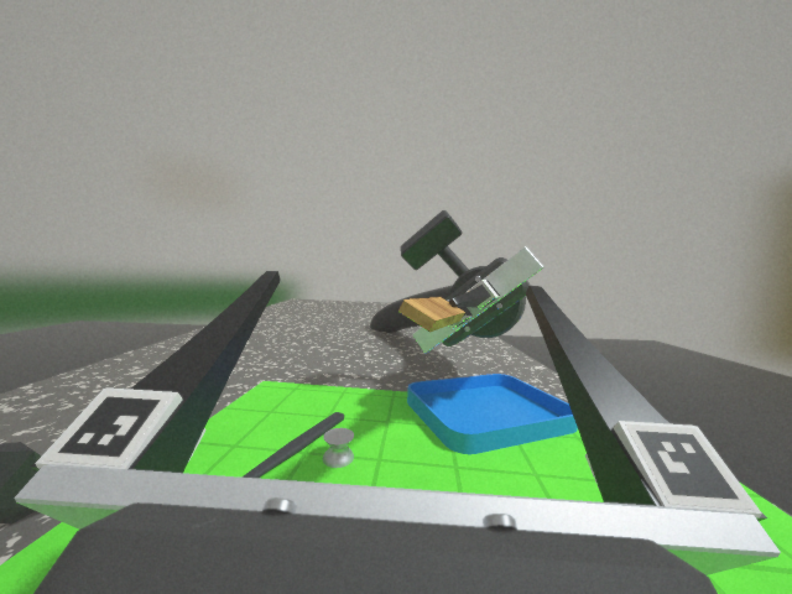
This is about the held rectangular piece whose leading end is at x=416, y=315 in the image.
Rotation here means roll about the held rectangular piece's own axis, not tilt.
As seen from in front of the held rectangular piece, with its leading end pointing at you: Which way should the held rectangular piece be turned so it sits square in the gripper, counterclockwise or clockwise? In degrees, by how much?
clockwise, 22°
